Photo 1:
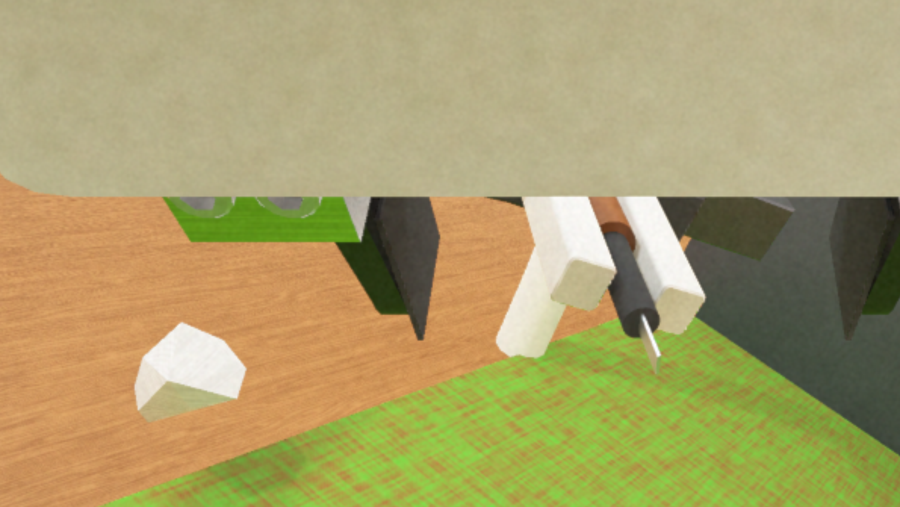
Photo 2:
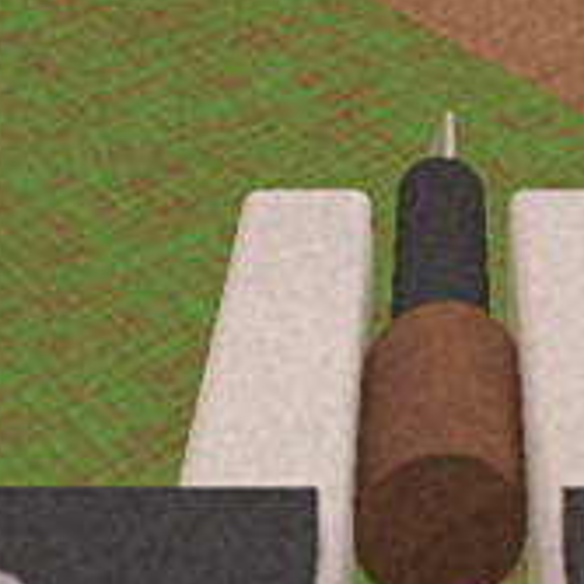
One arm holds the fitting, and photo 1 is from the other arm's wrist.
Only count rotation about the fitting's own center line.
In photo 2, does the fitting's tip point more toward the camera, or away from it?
away

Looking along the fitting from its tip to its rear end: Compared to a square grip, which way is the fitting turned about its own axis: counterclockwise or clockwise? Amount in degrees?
24° counterclockwise

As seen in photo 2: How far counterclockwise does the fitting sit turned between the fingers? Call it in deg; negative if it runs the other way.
-24

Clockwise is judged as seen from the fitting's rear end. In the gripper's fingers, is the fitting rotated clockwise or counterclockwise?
clockwise

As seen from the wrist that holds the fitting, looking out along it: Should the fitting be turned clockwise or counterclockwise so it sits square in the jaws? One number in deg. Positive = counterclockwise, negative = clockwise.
+24
